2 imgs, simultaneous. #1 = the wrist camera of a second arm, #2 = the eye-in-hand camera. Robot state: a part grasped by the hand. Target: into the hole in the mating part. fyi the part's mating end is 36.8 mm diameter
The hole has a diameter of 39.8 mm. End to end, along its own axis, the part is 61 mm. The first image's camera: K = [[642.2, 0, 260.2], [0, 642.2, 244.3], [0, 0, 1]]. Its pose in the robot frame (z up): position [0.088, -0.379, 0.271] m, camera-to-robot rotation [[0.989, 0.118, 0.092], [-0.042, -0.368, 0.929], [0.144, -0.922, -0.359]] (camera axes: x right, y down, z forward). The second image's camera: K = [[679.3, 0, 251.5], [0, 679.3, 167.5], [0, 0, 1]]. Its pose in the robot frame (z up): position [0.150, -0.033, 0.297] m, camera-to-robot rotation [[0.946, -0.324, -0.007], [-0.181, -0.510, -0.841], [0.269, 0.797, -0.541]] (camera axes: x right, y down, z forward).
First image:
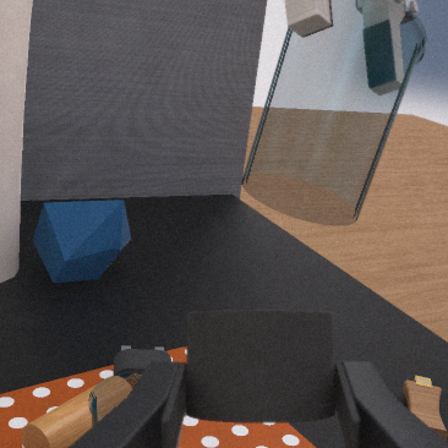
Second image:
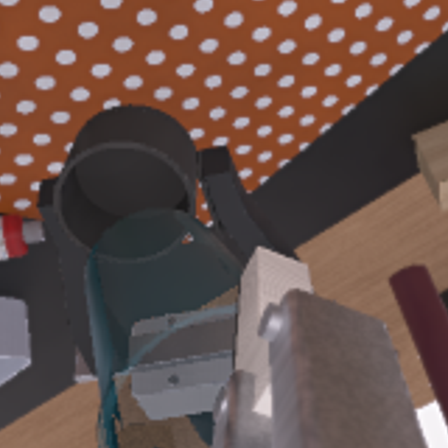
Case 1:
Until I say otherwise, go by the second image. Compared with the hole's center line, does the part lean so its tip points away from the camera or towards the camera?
Away

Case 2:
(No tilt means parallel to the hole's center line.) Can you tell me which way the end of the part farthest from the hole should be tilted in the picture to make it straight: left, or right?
Left
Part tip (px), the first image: (299, 201)
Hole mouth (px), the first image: (260, 313)
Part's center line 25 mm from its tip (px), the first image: (323, 128)
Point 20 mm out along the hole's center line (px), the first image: (260, 247)
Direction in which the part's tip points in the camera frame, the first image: [-0.32, 0.92, -0.23]
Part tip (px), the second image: (155, 272)
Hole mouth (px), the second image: (125, 205)
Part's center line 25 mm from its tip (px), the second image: (177, 319)
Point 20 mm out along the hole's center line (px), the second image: (116, 242)
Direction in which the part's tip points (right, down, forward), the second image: [-0.34, -0.30, 0.89]
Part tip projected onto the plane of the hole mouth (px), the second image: (164, 207)
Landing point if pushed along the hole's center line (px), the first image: (300, 312)

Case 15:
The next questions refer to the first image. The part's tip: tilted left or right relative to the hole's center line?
Left

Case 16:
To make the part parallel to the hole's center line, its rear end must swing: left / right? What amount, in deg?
18.4° left

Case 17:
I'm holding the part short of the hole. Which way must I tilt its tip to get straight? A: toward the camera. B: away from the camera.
B

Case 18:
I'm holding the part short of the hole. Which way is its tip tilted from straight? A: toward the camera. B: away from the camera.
A
